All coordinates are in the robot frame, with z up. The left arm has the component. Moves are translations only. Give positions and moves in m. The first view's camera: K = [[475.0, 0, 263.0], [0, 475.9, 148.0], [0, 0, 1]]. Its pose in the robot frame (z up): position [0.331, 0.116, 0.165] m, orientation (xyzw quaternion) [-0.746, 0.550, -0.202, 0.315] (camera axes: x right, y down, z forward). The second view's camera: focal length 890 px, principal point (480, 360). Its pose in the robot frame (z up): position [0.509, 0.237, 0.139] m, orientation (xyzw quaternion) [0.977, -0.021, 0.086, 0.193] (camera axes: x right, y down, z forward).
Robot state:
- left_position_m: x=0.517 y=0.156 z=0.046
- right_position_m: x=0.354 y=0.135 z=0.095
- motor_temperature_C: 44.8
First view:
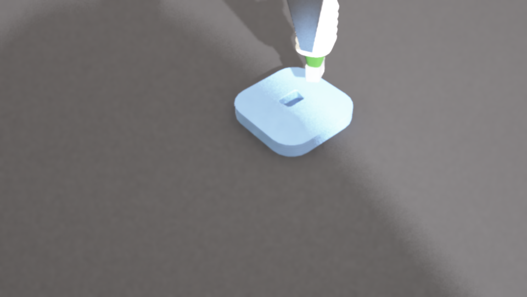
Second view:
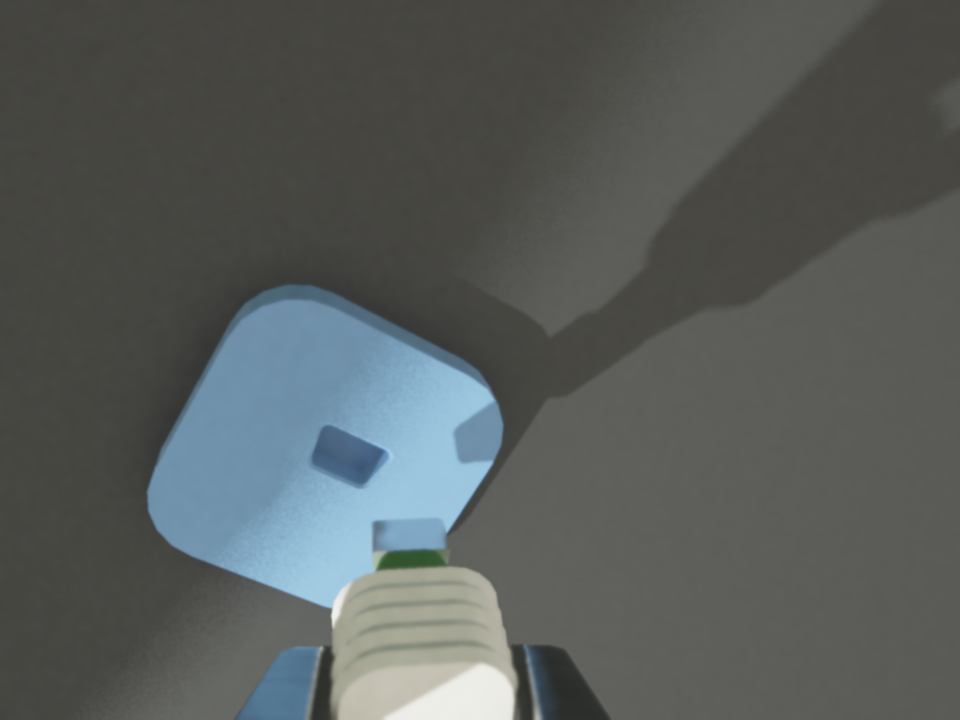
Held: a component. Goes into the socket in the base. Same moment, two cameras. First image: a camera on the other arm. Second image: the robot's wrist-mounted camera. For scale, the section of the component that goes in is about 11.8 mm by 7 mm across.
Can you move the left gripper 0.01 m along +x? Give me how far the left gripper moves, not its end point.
x=0.010 y=0.000 z=0.000

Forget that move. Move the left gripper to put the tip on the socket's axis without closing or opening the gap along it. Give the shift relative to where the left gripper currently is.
x=-0.008 y=0.010 z=0.000

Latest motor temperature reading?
44.8 C
